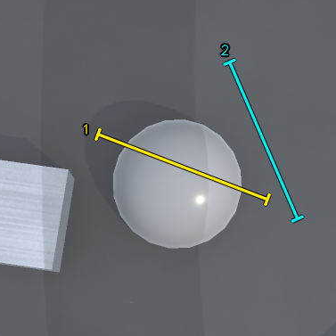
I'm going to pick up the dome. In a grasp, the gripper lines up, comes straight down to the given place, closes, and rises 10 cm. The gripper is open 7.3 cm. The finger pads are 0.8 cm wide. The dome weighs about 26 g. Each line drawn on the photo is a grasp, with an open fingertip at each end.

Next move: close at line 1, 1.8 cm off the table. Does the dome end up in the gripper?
No.
